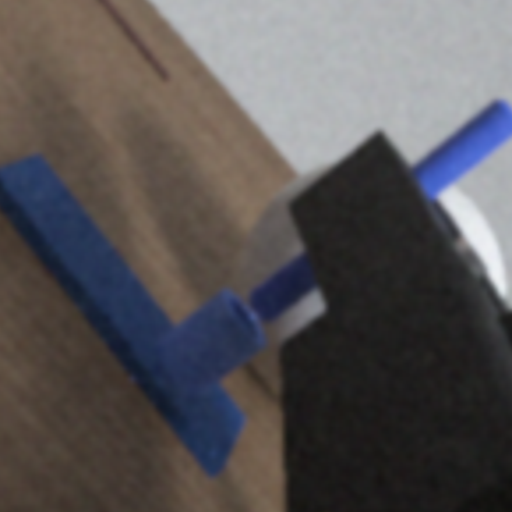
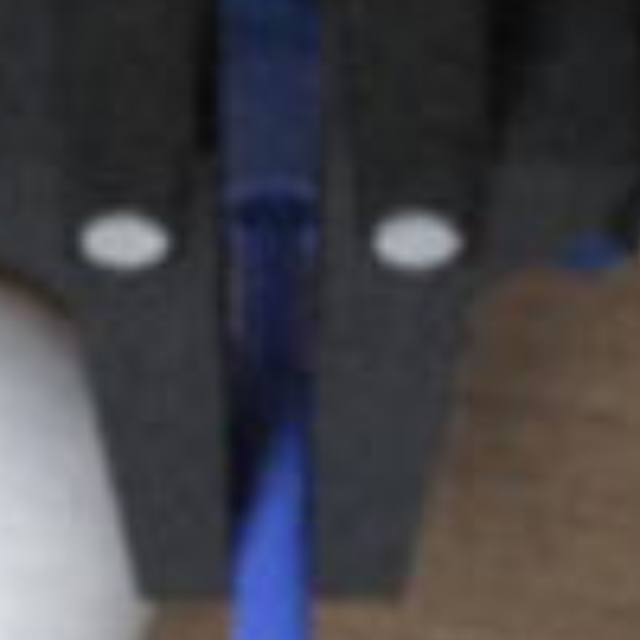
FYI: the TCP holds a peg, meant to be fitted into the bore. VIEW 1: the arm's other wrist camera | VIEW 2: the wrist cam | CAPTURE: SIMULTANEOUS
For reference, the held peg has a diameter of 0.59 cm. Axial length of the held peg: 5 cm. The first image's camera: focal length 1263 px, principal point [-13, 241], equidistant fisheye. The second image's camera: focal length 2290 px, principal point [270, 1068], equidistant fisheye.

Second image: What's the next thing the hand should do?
It's lined up and straight, so slide it straight in.
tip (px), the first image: [256, 311]
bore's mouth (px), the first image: [245, 317]
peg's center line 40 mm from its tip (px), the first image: [461, 151]
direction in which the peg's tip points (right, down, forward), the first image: [-0.72, 0.60, 0.36]
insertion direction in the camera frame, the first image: [-0.72, 0.60, 0.36]
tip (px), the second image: [270, 237]
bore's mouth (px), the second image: [273, 217]
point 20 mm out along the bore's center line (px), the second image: [274, 423]
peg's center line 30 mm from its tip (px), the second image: [270, 558]
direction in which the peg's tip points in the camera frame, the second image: [0.00, -0.97, 0.23]
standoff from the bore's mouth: 2.0 mm
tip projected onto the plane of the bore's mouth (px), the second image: [270, 217]
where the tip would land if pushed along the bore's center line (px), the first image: [246, 318]
